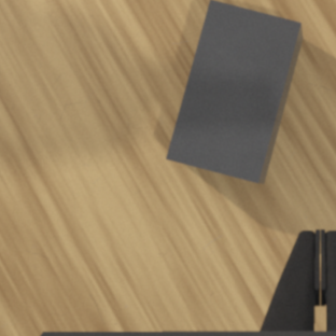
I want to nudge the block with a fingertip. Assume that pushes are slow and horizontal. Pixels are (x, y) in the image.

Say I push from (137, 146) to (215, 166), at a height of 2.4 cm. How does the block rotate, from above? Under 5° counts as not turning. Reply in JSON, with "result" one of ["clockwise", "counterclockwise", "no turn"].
{"result": "counterclockwise"}
